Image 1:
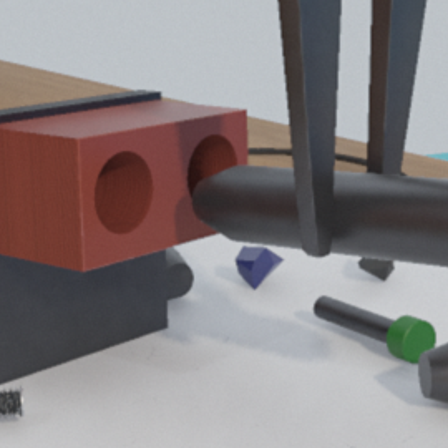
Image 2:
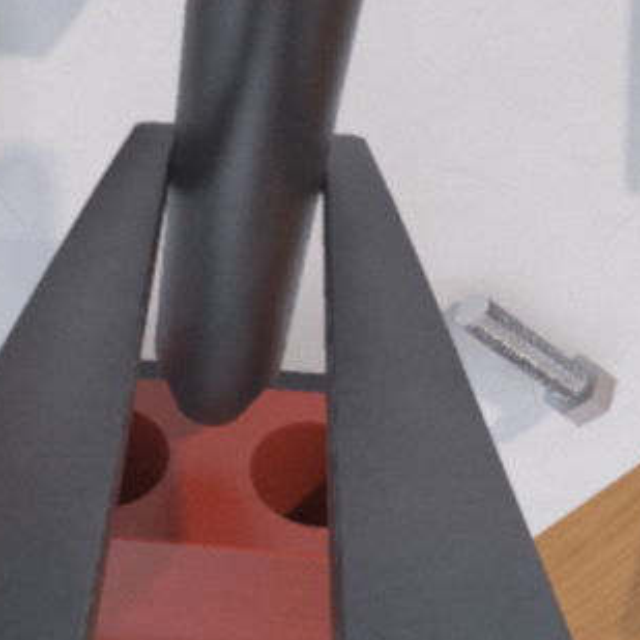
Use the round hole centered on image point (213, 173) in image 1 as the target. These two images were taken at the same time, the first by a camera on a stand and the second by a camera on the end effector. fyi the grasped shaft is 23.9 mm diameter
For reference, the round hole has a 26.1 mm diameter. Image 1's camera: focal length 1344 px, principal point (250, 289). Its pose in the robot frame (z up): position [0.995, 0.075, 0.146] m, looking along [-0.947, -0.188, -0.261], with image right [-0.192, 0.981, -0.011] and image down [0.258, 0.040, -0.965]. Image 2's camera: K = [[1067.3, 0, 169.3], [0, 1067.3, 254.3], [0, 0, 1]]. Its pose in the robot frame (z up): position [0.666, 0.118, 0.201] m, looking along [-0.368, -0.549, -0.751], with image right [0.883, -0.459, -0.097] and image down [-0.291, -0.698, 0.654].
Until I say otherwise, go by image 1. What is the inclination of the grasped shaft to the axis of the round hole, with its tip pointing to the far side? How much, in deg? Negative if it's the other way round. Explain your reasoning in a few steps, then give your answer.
Tip at (207, 200)
50 mm back along its center line: (329, 212)
If it were straight, that would be at (336, 220)
The difference has a component of 7.5 px to the near side
At about 1.96 px/mm, that's 7.5 / 1.96 = 3.8 mm
Its rear end leans asin(3.8 / 50) = 4° that way, so its tip points to the far side
=> 4
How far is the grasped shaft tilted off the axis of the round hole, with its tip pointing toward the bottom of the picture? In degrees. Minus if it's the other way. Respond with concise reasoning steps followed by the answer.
Tip at (207, 200)
50 mm back along its center line: (329, 212)
If it were straight, that would be at (336, 220)
The difference has a component of 7.2 px toward the top of the picture
At about 3.44 px/mm, that's 7.2 / 3.44 = 2.1 mm
Its rear end leans asin(2.1 / 50) = 2° that way, so its tip points toward the bottom of the picture
=> 2
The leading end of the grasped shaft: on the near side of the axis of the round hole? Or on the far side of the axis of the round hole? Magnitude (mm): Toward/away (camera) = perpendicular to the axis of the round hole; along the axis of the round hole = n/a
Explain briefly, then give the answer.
Image 1: tip at (207, 200), round hole at (213, 173)
Image 2: tip at (211, 396), round hole at (105, 454)
Let g be the gap along the axis, d the offset away from image 1's camera, and s the offset downward in image 1
s ≈ 8.9 mm
In image 1 it looks -0.5 mm out along the axis: 0.76 g + 0.64 d - 0.01 s = -0.5
In image 2 it looks 21.0 mm across the axis (right is positive): -0.91 d + 0.41 s = 21.0
Solving: g = 15.5 mm, d = -19.1 mm
=> Near side, 19.1 mm
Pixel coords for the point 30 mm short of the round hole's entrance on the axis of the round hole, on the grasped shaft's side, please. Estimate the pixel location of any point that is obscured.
(284, 183)
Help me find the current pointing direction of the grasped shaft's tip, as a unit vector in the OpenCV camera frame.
[-0.73, -0.11, 0.67]
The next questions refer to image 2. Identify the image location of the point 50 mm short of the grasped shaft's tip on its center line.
(241, 206)
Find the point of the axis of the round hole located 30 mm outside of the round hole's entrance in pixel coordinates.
(100, 351)
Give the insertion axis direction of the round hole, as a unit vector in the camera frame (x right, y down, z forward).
[-0.01, 0.75, 0.66]
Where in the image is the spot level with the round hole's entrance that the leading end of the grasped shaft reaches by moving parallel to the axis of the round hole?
(208, 447)
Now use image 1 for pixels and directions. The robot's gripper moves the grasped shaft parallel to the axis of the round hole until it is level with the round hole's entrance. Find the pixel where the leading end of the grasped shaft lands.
(171, 194)
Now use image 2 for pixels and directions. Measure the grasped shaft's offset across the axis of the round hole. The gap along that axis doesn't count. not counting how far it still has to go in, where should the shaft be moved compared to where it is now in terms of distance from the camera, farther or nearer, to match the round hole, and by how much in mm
nearer, 1.9 mm
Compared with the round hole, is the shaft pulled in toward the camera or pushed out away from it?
Pushed out
